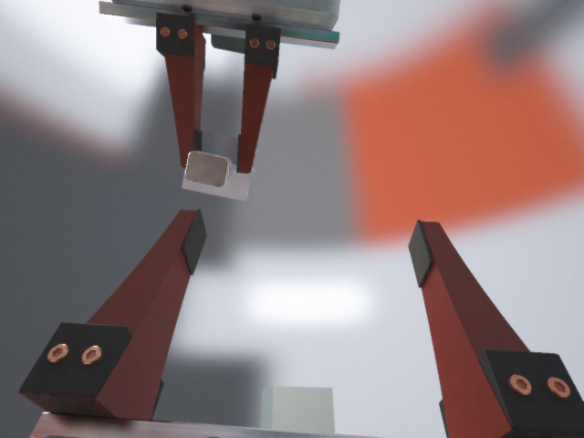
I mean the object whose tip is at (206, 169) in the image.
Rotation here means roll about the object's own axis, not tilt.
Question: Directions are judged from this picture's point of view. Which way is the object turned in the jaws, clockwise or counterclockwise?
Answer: clockwise

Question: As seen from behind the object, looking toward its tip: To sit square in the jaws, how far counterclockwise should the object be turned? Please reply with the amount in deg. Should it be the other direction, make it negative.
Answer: -8
